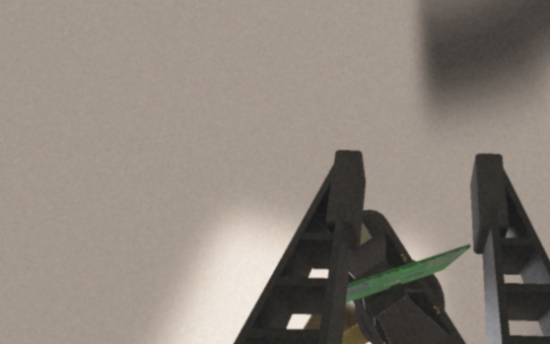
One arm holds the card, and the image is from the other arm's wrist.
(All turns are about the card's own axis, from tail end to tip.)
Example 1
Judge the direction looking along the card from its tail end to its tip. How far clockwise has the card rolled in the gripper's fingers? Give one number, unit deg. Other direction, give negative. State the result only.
-16
